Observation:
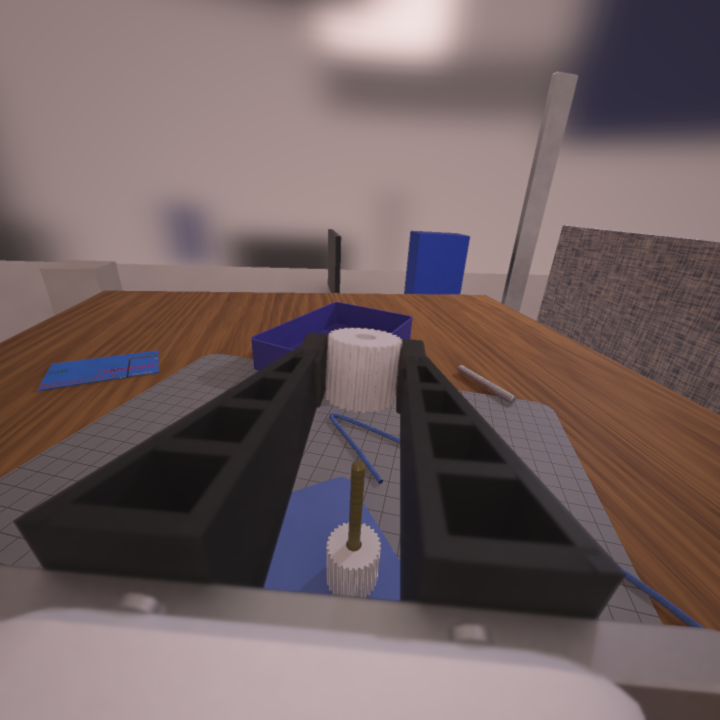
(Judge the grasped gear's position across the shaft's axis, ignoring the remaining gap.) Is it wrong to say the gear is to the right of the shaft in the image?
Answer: Yes
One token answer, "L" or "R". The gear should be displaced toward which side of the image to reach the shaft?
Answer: R
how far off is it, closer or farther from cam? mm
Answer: closer, 1 mm
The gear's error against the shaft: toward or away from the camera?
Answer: Toward
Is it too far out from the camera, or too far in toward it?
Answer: Too far in toward the camera, 1 mm.
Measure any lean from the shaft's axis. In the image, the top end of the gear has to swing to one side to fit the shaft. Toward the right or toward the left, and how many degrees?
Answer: Toward the left, 2°
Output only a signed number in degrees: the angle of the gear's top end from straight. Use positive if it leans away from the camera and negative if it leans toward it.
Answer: 6
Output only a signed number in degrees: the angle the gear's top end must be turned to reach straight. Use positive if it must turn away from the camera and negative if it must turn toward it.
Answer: -6
